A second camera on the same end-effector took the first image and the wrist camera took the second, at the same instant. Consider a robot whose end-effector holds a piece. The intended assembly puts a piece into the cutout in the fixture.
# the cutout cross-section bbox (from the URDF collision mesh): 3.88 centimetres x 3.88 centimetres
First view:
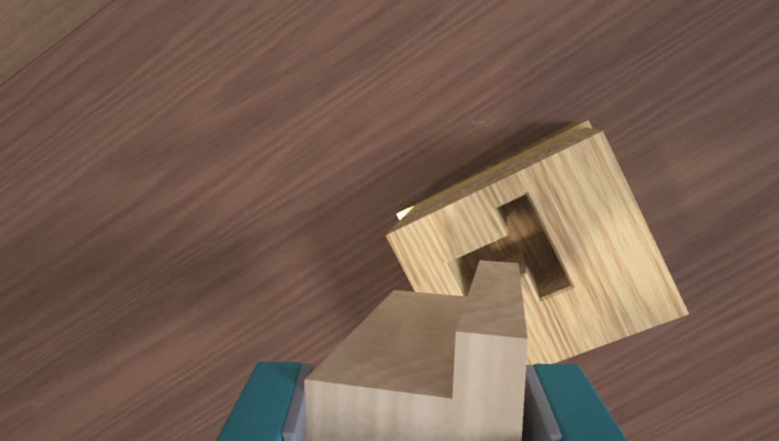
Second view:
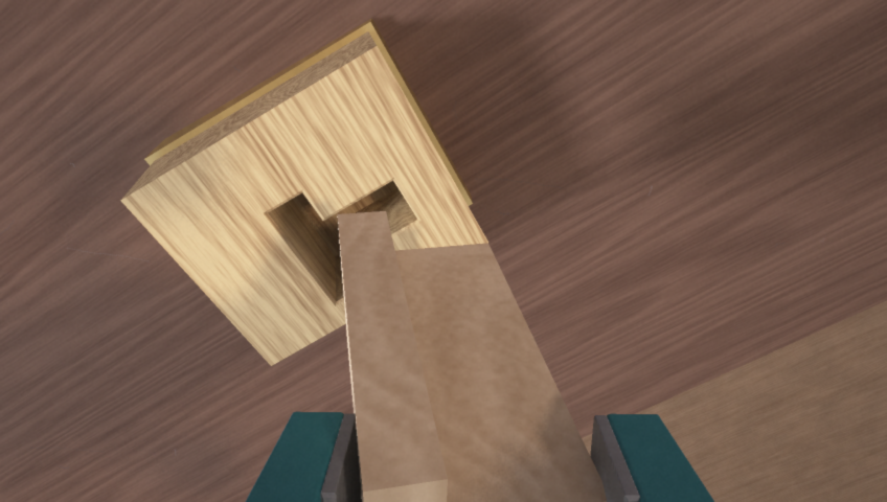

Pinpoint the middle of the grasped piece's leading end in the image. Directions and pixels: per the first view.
x=452, y=318
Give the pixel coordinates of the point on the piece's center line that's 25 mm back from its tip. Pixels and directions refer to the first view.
x=442, y=343
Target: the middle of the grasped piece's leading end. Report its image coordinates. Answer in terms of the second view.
x=415, y=272
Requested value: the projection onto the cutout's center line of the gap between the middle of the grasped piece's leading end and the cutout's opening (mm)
43
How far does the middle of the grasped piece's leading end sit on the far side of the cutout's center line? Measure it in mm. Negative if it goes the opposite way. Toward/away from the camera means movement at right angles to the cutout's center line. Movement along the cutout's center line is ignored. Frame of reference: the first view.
+8
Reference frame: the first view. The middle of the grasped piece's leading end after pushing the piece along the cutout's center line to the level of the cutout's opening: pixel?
x=462, y=275
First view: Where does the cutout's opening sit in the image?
x=500, y=261
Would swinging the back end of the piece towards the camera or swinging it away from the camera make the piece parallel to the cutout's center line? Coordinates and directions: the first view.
away
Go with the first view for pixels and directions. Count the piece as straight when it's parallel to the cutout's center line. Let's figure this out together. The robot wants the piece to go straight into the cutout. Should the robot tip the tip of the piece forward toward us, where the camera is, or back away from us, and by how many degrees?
Forward toward us, 7 degrees.
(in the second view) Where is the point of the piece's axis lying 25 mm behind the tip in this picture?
x=433, y=336
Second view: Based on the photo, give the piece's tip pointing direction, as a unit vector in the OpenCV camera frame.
[-0.19, -0.54, 0.82]
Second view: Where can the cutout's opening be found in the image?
x=354, y=231
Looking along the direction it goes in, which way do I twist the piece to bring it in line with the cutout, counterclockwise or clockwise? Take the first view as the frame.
Twist it 29° counterclockwise.
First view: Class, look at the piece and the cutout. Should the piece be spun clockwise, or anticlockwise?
anticlockwise
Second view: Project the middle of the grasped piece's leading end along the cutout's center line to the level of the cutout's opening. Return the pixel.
x=397, y=209
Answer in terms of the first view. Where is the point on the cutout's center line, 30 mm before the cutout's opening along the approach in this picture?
x=500, y=287
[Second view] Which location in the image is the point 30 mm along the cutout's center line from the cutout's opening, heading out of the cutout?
x=359, y=274
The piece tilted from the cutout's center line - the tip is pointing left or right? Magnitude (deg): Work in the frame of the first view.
2 degrees right
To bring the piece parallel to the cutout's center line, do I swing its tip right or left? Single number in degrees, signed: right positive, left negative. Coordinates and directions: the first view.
-2
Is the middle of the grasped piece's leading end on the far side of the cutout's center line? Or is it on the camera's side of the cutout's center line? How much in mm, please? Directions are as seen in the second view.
5 mm to the camera's side
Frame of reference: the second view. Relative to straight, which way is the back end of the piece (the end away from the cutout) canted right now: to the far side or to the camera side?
Far side
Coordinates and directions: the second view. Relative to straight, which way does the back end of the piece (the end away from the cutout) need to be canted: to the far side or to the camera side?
Camera side
